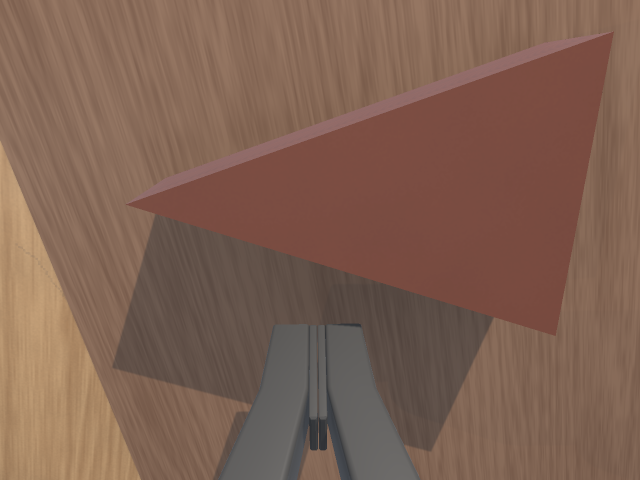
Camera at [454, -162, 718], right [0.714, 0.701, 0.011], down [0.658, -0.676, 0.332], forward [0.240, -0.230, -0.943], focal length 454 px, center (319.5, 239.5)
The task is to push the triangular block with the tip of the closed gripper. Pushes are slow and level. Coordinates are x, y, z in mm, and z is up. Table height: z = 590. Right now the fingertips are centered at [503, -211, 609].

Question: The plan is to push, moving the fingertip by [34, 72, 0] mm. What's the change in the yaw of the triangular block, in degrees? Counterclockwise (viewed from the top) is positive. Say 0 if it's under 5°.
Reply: 27

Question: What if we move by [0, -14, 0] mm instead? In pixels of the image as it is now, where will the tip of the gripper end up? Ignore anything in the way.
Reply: [281, 373]

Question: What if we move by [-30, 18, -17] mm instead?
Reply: [284, 207]

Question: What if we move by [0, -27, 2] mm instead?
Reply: [250, 405]
